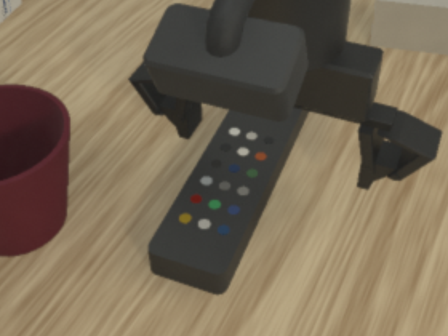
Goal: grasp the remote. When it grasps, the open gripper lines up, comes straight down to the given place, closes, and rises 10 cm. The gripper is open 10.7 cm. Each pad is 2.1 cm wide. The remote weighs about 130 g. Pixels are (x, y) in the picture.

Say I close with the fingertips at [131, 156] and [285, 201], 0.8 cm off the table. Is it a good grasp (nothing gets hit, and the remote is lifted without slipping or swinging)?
Yes
